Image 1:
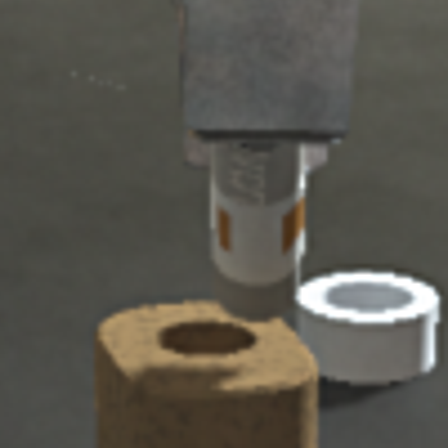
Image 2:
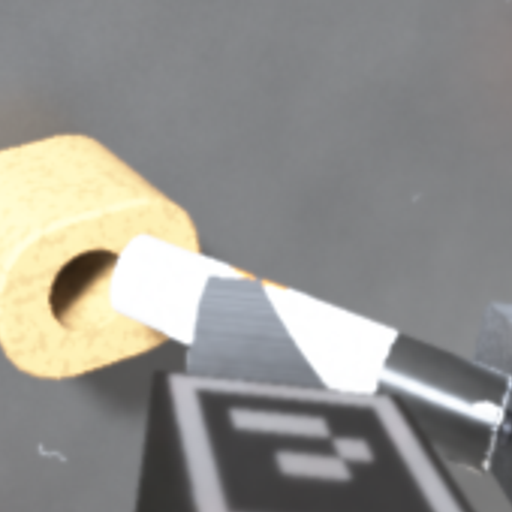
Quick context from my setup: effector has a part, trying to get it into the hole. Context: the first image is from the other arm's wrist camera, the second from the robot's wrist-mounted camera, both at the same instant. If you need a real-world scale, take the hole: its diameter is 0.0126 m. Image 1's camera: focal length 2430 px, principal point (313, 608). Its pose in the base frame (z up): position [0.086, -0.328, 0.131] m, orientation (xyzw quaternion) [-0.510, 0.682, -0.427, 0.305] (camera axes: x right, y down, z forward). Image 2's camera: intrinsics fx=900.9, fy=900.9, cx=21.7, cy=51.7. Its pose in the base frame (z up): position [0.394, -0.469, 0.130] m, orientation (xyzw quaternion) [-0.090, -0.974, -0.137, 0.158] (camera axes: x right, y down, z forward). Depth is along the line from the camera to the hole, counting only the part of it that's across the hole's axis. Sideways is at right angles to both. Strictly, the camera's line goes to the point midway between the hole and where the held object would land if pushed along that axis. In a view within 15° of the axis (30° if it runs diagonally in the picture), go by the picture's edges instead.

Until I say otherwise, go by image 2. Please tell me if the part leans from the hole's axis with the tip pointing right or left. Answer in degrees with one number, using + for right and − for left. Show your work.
Tip at (130, 272)
30 mm back along its center line: (363, 369)
If it were straight, that would be at (262, 411)
The difference has a component of 111.3 px right
At about 9.39 px/mm, that's 111.3 / 9.39 = 11.9 mm
Its back end leans asin(11.9 / 30) = 23° that way, so its tip points left
=> -23
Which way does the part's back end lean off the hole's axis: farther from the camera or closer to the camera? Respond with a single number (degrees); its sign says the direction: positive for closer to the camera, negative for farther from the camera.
-27
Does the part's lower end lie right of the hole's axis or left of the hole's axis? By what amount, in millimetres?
5.5 mm right
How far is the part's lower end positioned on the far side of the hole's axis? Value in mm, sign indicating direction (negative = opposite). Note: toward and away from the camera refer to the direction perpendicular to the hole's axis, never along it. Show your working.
Image 2: tip at (130, 272), hole at (90, 290)
Image 1: tip at (256, 288), hole at (205, 338)
Let g be the gap along the axis, d the offset away from image 2's camera, and s the offset to the right in image 2
s ≈ 5.5 mm
In image 2 it looks 1.6 mm out along the axis: 0.61 g + 0.79 d - 0.03 s = 1.6
In image 1 it looks 6.0 mm out along the axis: 0.94 g - 0.25 d - 0.25 s = 6.0
Solving: g = 7.0 mm, d = -3.2 mm
=> -3.2
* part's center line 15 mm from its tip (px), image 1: (257, 211)
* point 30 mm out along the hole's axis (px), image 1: (205, 95)
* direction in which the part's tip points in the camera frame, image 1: [-0.03, 0.48, 0.88]
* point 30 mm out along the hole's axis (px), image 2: (202, 424)
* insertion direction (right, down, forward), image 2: [-0.33, -0.24, 0.91]
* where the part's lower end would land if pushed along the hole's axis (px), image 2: (107, 249)
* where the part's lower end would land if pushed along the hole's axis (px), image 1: (255, 343)
